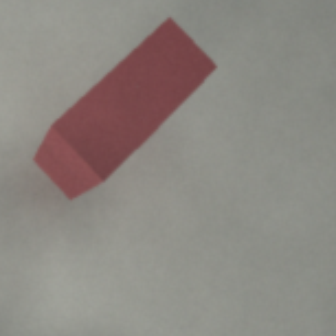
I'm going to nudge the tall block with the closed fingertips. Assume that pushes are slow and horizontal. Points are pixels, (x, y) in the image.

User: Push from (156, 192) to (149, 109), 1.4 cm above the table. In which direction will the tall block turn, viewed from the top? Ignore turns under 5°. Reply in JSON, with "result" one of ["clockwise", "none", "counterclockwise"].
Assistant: {"result": "counterclockwise"}
